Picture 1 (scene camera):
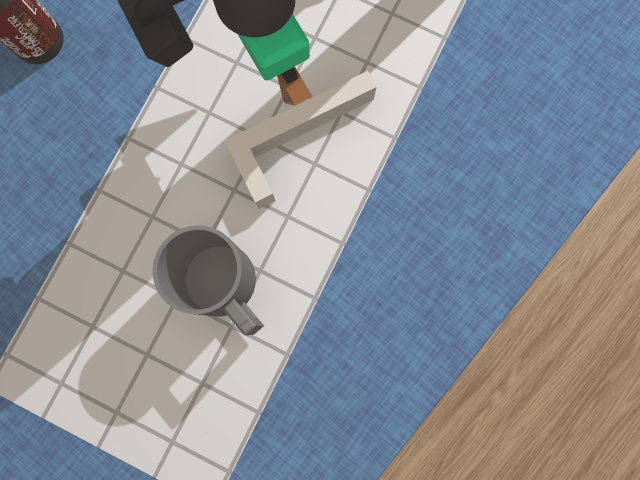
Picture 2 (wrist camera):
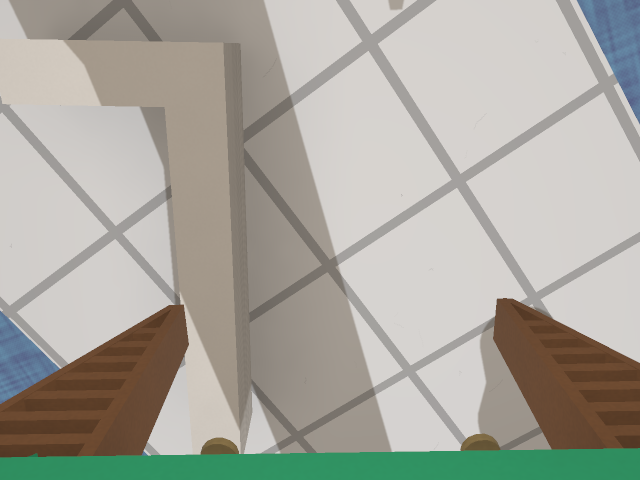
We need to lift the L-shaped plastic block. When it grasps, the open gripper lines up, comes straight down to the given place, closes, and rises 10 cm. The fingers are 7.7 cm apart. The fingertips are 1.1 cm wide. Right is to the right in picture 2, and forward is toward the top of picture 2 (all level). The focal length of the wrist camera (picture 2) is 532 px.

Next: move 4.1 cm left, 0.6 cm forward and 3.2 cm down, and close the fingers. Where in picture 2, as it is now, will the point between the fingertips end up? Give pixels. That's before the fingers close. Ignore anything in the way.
[201, 252]

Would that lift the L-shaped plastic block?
No
